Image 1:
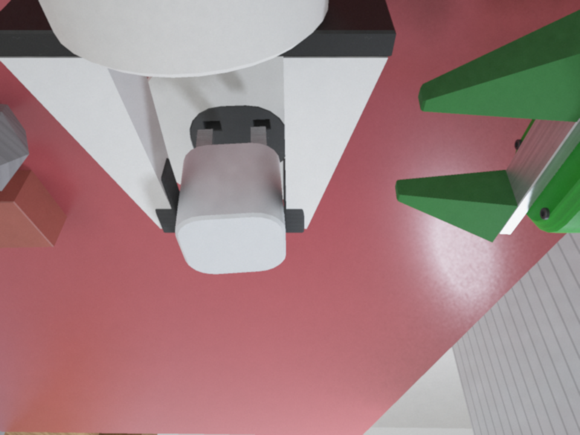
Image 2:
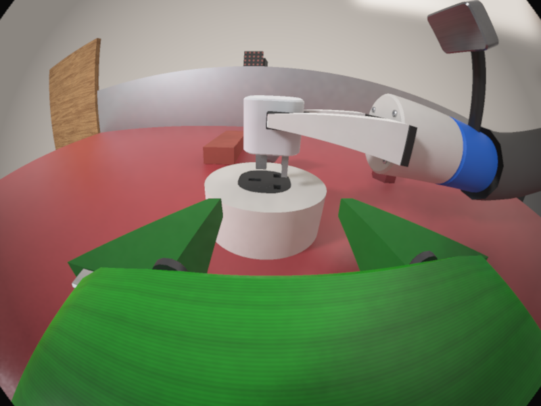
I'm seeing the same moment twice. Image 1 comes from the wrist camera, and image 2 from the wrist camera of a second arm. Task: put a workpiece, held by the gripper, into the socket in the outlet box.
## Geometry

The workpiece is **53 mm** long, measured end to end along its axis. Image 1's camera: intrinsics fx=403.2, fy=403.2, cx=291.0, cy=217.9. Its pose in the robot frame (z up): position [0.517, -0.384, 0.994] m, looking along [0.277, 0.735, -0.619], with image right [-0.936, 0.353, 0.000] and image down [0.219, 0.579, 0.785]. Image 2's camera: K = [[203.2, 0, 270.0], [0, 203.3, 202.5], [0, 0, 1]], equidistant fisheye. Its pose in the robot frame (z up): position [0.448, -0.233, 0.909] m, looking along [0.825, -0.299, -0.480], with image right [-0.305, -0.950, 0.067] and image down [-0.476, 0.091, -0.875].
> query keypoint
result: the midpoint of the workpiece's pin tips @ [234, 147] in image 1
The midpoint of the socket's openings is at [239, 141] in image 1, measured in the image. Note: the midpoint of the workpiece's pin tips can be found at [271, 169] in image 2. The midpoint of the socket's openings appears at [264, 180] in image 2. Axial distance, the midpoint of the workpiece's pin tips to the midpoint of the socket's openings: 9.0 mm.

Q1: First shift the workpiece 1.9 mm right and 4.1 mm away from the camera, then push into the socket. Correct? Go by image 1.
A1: Not yet. Tilt the workpiece's back end 5° left, pivoting on its tip. Turn it 2° counterclockwise, as seen from its back end. Then make that move, and push it straight in.
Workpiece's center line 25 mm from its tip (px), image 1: [234, 190]
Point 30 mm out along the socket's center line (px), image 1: [234, 189]
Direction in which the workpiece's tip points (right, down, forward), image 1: [-0.08, -0.80, 0.60]
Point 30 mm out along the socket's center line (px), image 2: [267, 141]
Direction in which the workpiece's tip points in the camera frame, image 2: [-0.04, 0.84, 0.54]
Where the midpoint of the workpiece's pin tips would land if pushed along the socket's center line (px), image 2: [270, 180]
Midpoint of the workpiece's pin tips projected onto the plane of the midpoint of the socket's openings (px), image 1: [236, 134]
